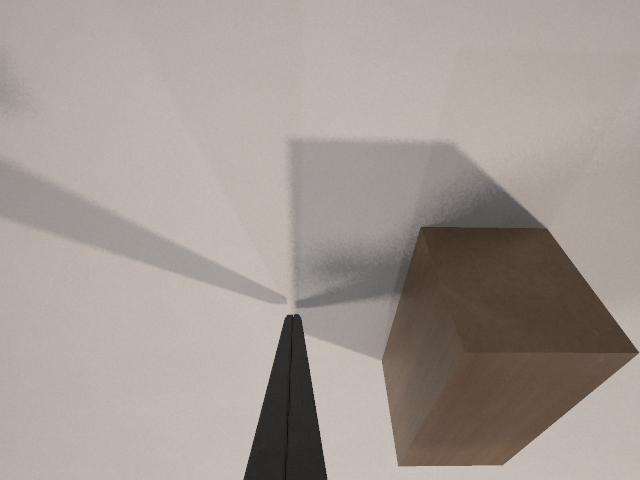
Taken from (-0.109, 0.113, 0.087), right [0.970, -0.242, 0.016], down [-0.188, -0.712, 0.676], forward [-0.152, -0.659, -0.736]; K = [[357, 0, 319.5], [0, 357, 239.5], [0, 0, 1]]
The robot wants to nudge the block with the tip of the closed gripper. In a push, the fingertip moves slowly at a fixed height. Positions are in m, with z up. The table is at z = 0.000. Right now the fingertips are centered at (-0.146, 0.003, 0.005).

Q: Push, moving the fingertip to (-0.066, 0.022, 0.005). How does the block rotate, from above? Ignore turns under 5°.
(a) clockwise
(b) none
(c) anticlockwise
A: a

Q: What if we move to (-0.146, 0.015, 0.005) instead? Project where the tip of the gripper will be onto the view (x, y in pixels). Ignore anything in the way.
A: (284, 299)

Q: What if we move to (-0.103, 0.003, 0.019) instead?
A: (411, 330)

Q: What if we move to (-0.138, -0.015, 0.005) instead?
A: (324, 339)
